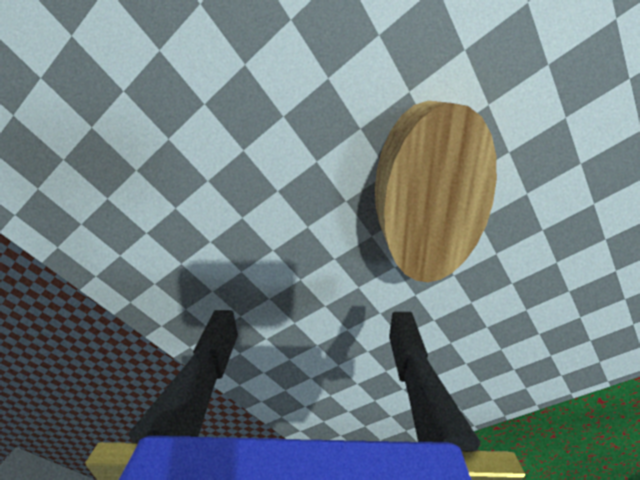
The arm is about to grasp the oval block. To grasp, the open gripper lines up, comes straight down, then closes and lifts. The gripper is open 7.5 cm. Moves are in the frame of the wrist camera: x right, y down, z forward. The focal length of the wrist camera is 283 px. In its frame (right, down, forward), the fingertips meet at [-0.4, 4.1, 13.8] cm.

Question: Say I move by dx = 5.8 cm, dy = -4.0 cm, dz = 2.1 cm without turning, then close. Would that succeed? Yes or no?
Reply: Yes

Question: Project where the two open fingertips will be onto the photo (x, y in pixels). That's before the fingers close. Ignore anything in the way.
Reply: [349, 241] and [484, 241]

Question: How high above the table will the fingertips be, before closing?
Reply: 0.7 cm
